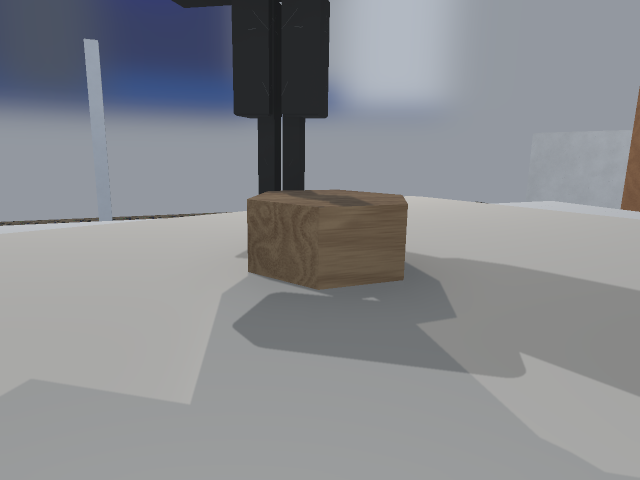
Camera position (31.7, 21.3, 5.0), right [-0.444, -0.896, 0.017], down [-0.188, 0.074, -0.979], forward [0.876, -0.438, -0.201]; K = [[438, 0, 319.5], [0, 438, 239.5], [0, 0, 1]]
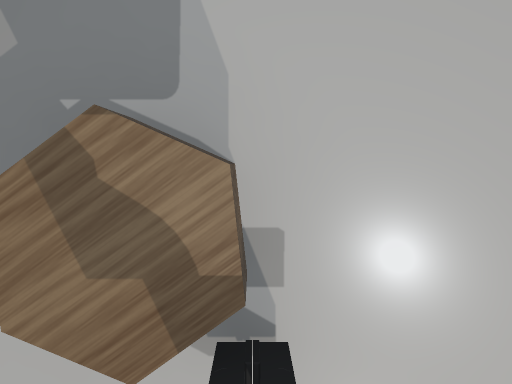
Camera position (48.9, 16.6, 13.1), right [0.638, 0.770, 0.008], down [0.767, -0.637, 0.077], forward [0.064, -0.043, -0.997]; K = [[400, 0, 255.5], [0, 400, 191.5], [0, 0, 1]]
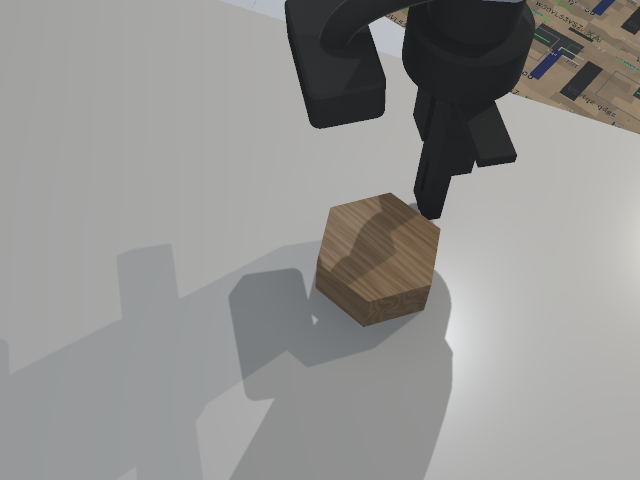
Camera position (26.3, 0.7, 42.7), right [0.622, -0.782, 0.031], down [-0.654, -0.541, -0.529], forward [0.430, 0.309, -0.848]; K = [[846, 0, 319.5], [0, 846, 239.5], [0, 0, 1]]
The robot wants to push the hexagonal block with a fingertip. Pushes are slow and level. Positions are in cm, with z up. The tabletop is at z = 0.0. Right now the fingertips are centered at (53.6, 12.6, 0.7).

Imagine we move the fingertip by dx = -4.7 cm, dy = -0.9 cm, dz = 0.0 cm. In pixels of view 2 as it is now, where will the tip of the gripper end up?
(134, 262)

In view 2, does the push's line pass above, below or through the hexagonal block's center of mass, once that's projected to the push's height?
Below it

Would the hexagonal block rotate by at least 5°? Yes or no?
Yes
